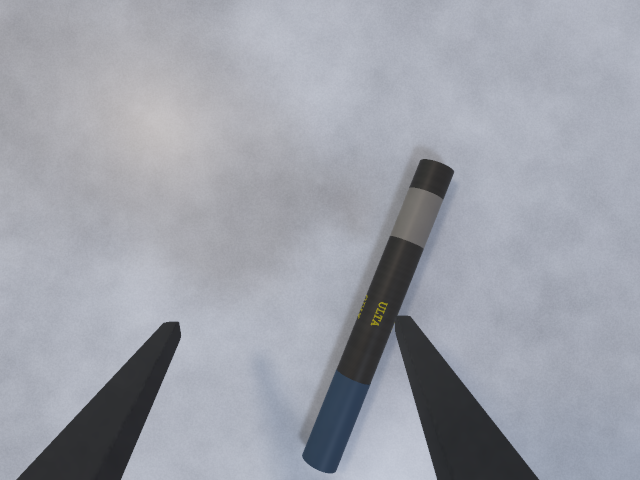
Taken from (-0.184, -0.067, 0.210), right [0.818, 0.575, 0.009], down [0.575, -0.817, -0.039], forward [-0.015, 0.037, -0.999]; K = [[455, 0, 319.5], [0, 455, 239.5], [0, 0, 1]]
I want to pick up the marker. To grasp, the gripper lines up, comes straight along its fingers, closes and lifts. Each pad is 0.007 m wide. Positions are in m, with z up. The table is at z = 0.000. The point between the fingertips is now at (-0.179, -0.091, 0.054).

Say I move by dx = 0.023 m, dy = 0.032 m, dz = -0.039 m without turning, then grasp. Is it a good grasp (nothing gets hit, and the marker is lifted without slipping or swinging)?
No

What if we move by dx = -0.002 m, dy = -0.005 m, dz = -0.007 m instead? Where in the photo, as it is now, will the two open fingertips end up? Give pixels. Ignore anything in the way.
(173, 334) and (379, 329)

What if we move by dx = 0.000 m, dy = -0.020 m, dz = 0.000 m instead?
(145, 377) and (361, 371)

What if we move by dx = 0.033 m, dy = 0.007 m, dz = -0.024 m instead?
(277, 354) and (463, 349)
